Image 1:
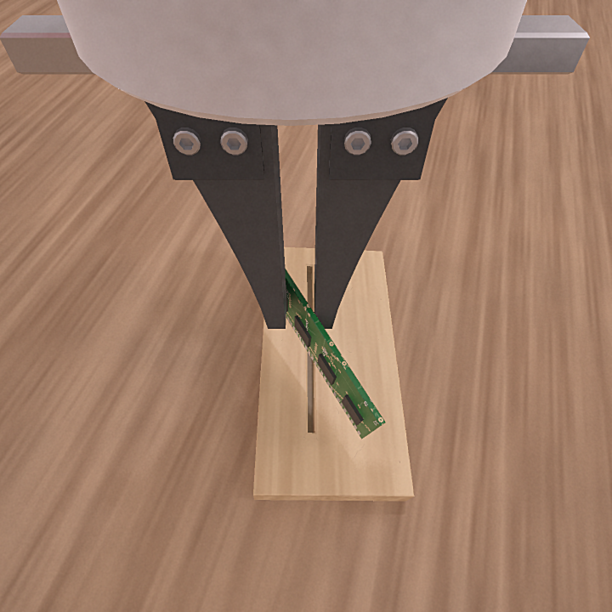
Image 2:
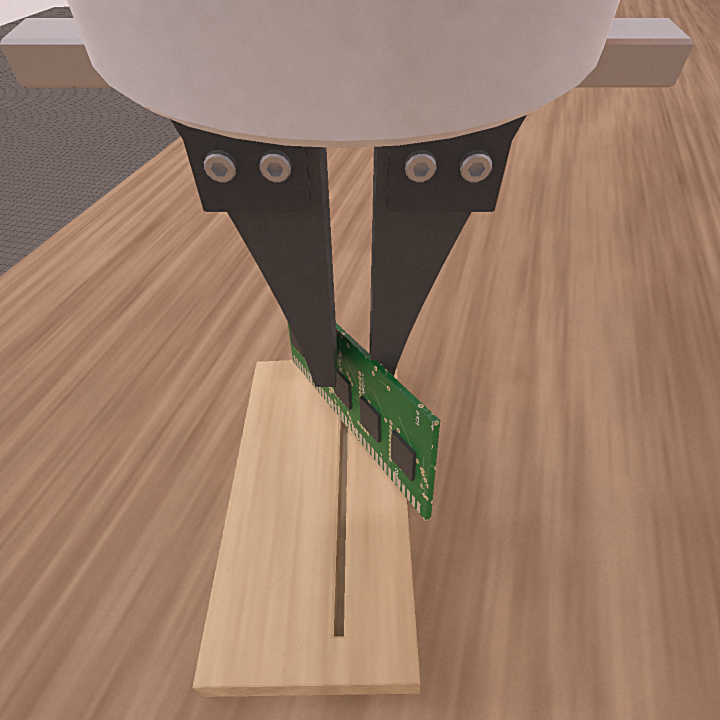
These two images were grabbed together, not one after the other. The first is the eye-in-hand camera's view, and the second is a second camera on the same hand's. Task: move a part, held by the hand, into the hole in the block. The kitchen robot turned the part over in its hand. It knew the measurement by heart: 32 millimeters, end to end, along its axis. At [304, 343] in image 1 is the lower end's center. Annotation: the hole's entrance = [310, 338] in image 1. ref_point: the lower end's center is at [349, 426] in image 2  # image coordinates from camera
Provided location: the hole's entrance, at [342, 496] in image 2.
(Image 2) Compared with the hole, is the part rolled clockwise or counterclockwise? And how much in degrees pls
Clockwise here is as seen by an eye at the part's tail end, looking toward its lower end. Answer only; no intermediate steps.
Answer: counterclockwise, 31°
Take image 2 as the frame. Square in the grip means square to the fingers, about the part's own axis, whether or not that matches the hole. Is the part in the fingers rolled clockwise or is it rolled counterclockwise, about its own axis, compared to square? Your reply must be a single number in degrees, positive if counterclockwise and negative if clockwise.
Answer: 31
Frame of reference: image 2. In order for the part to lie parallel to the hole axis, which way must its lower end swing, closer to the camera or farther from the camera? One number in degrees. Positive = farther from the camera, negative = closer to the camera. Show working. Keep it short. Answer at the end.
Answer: If it were straight, the part would be seen about 36° from end-on
It's seen about 46° from end-on
Its tail end leans 46 - 36 = 10° farther from the camera, so its lower end points closer to the camera
Final answer: 10
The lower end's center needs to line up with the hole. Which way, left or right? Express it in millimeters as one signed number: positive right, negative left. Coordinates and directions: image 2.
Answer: -5.4
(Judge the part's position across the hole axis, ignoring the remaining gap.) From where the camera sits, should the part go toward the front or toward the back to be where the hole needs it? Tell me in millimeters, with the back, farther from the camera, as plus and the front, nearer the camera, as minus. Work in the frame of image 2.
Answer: -10.9 mm
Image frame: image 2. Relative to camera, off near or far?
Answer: Far
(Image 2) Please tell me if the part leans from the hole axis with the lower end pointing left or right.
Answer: left
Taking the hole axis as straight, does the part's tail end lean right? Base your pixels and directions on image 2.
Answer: yes
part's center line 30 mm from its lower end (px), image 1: [307, 309]
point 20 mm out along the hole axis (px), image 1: [314, 312]
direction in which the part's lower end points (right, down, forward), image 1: [-0.03, 0.40, 0.92]
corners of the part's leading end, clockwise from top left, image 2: [294, 364], [299, 362], [427, 514], [421, 517]
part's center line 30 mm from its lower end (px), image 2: [344, 338]
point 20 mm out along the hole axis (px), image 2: [335, 459]
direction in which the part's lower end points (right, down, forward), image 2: [0.03, 0.80, 0.60]
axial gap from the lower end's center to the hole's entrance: 18.5 mm
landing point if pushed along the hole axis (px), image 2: [354, 461]
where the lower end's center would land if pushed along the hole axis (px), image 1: [301, 365]
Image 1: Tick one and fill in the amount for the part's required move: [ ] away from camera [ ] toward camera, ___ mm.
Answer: Away from camera, 12.0 mm
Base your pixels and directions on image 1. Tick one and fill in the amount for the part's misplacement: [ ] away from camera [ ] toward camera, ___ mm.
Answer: Toward camera, 12.0 mm
